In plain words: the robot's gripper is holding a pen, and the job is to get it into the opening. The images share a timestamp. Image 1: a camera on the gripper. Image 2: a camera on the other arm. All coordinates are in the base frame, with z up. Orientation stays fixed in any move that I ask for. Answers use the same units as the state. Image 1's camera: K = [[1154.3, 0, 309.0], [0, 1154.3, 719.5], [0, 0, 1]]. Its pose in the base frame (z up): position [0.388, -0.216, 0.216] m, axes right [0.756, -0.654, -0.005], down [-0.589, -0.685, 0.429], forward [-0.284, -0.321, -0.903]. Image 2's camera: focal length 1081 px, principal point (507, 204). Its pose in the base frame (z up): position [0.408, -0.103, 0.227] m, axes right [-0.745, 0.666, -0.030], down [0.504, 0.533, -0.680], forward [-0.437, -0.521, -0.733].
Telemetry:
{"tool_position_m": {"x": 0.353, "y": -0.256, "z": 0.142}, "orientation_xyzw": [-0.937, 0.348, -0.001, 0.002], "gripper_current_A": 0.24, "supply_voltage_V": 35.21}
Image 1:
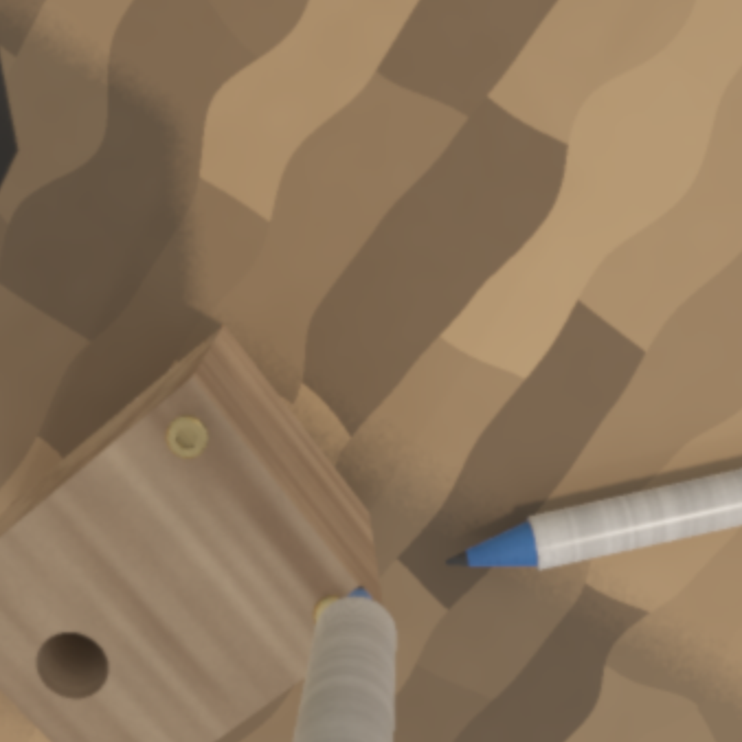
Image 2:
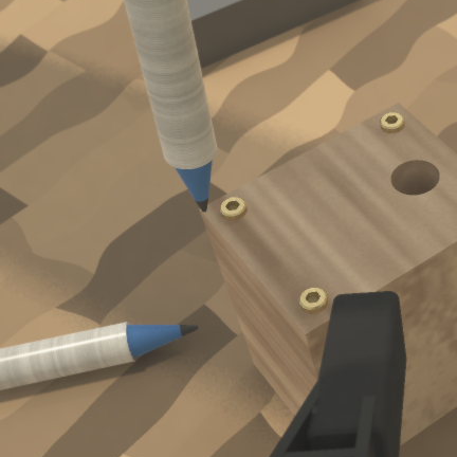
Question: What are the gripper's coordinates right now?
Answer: {"x": 0.353, "y": -0.256, "z": 0.142}
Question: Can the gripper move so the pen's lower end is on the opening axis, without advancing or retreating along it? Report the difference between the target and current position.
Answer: {"x": -0.041, "y": 0.017, "z": 0.000}
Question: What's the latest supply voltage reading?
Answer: 35.21 V
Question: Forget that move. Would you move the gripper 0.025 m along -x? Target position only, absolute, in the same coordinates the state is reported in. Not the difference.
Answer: {"x": 0.328, "y": -0.256, "z": 0.142}
